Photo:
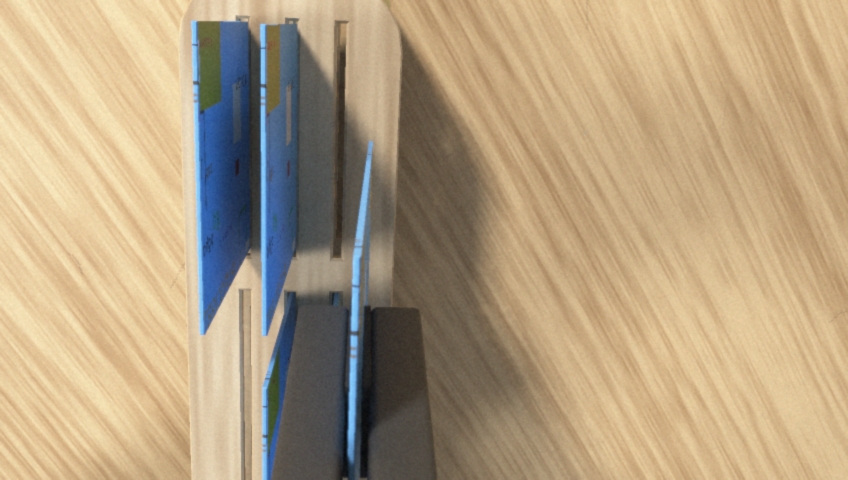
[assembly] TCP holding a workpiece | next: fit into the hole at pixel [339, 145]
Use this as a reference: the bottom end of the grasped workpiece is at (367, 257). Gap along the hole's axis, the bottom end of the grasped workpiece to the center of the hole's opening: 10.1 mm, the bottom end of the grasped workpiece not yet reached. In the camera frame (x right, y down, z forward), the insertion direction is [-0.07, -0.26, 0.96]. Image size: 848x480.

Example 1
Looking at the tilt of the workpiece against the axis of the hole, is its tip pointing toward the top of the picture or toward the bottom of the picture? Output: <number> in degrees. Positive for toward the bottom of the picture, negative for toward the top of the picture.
-1
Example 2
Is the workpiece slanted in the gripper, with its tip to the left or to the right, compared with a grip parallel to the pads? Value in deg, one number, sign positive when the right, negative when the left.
1
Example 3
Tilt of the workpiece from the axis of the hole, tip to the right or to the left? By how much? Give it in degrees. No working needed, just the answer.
1 deg right
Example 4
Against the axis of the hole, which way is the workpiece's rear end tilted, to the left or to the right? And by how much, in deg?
1 deg left
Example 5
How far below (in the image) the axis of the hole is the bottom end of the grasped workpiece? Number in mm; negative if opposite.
24.4
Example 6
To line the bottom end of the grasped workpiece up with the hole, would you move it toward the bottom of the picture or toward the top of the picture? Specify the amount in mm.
24.4 mm up
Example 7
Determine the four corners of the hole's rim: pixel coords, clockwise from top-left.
(337, 24), (346, 25), (341, 257), (332, 257)
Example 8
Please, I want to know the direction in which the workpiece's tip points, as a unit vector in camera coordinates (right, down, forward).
[-0.04, -0.28, 0.96]
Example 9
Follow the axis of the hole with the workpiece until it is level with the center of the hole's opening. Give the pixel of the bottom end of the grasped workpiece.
(367, 245)
